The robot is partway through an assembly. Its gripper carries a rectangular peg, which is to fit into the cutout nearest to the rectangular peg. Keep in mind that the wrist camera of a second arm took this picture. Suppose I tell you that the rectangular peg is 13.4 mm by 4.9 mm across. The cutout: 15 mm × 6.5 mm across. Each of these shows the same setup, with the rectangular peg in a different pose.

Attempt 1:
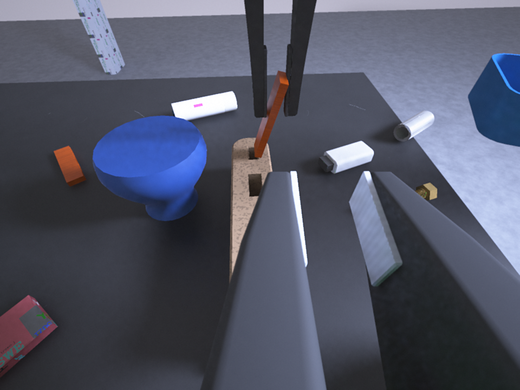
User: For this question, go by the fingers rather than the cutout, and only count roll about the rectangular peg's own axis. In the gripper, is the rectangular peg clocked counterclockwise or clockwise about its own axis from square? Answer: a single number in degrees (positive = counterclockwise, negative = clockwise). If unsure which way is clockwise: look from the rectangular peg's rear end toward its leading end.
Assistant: -1

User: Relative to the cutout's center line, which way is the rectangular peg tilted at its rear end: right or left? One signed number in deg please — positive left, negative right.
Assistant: -16

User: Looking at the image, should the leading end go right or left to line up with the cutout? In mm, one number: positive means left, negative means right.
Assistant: 3.4

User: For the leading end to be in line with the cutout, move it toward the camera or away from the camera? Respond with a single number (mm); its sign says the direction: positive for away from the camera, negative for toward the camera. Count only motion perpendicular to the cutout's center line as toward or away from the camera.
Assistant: 2.6

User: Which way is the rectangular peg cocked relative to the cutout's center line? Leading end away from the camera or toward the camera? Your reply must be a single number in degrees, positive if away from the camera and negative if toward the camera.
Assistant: 6

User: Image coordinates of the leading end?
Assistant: (257, 151)

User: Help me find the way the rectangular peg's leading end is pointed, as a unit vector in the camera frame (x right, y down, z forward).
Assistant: [-0.26, 0.59, 0.76]

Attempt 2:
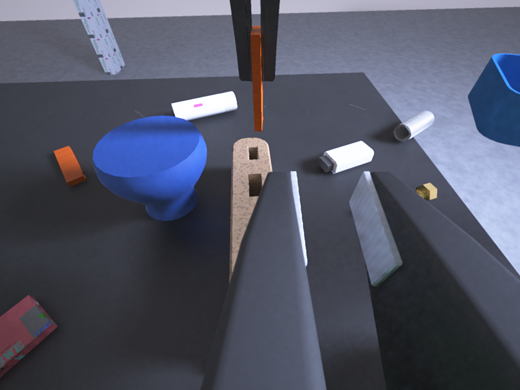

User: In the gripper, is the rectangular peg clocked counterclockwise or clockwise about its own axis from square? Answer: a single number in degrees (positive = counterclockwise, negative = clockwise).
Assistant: 0

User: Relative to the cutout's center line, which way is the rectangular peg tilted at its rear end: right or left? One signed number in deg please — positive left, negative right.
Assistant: 0

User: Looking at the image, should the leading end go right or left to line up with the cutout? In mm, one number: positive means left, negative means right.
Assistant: 4.7

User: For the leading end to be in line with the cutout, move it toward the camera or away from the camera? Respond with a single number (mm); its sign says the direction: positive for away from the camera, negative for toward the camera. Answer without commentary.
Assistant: -0.1

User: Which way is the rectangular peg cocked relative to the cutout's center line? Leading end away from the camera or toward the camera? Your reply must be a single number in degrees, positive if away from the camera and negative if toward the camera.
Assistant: 2

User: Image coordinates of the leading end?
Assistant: (258, 125)

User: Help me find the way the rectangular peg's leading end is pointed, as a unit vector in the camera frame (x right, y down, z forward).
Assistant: [0.02, 0.64, 0.76]

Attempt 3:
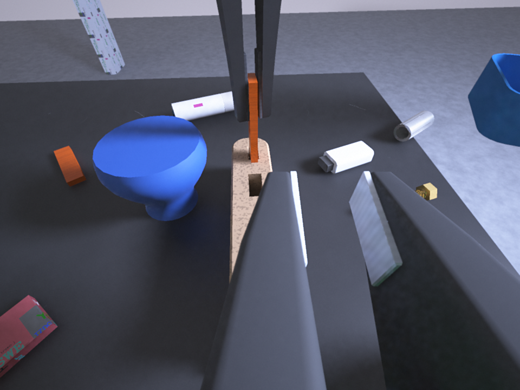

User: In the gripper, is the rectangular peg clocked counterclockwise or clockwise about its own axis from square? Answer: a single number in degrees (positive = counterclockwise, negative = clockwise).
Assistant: -11

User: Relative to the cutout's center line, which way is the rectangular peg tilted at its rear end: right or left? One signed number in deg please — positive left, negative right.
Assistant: -1

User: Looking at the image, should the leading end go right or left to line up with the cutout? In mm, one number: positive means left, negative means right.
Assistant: 0.3

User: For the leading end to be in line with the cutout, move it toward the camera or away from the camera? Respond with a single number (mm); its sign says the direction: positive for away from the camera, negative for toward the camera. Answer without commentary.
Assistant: 5.3

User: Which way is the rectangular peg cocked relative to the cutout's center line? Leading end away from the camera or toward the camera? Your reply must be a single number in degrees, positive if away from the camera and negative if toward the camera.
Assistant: 0

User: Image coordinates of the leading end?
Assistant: (253, 156)

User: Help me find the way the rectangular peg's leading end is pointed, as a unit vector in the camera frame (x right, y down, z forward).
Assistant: [0.00, 0.68, 0.74]

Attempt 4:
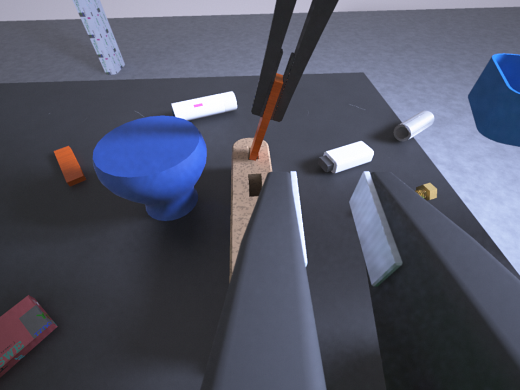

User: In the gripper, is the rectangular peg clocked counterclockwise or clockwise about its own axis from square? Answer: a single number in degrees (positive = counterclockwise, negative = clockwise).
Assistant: 0

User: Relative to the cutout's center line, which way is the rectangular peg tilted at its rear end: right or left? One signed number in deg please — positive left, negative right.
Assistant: -17

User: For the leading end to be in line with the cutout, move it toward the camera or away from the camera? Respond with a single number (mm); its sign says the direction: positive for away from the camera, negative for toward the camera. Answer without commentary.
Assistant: 4.0

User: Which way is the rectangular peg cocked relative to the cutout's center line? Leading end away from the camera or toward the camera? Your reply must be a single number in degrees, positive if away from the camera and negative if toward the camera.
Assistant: -1

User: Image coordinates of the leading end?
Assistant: (253, 154)

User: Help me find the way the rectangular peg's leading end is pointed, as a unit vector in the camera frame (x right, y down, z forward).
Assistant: [-0.28, 0.67, 0.68]
